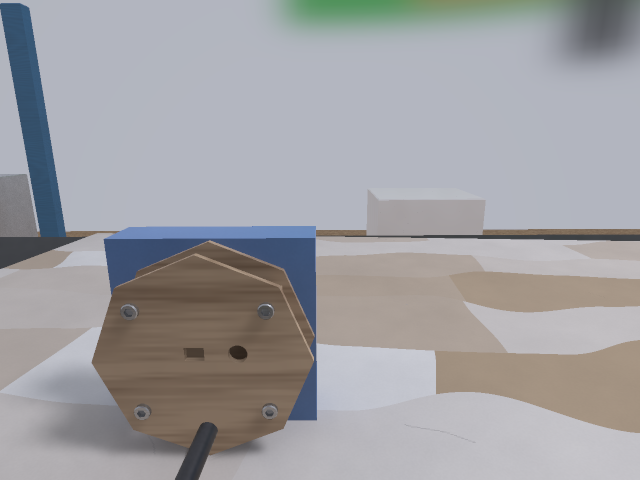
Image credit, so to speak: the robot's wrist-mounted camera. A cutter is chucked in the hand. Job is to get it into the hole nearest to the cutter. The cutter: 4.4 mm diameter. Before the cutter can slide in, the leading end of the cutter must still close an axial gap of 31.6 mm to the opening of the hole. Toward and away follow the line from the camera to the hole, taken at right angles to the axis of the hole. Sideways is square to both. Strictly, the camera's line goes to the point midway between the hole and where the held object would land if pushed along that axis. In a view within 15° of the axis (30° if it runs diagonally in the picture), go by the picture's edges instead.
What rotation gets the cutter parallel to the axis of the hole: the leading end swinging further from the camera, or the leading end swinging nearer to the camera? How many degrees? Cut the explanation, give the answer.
further, 7.4°
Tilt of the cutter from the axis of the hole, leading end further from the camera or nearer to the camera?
nearer
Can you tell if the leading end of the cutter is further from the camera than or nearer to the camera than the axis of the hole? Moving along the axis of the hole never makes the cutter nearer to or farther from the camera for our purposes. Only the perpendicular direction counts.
further
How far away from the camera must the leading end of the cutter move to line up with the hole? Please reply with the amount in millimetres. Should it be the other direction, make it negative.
-0.7
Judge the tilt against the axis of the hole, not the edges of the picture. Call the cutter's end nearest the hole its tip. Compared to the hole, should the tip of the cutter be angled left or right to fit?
Left.
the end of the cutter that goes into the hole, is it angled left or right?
right
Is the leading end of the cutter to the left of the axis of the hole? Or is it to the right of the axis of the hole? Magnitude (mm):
left, 0.2 mm
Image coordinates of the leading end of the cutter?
(209, 428)
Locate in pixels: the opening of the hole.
(237, 354)
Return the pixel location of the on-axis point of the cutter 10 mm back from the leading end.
(192, 465)
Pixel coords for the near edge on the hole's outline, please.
(240, 346)
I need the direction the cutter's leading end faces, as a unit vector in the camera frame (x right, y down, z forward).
[0.08, -0.34, 0.94]
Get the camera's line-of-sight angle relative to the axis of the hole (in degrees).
31.7°
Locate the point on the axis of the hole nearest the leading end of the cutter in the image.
(210, 426)
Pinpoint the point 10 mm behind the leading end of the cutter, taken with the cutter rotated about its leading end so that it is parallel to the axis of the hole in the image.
(196, 462)
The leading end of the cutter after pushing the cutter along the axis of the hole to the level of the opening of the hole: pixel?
(236, 355)
